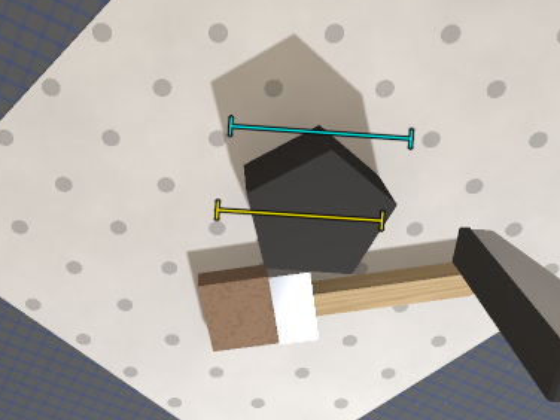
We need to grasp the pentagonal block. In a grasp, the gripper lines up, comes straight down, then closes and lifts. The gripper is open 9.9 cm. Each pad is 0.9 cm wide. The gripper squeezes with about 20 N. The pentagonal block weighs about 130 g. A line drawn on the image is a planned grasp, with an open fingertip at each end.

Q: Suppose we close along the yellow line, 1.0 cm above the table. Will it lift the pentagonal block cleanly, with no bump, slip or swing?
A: Yes.
